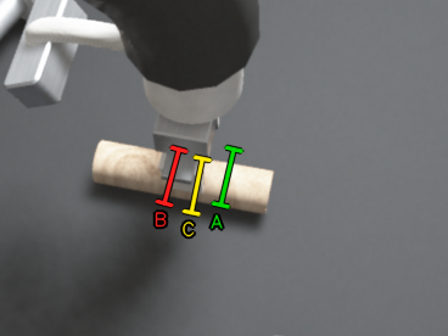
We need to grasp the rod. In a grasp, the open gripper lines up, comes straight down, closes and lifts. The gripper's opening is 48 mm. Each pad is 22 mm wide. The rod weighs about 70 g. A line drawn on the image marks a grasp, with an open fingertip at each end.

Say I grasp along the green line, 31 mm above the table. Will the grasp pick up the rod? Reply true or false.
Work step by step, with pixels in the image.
Open fingertips: (220, 205) and (233, 149)
Way in: clear.
The fingers overlap it by 2 mm from their tips.
They meet a corner or a slope.
That's too steep for friction to hold.
Answer: false
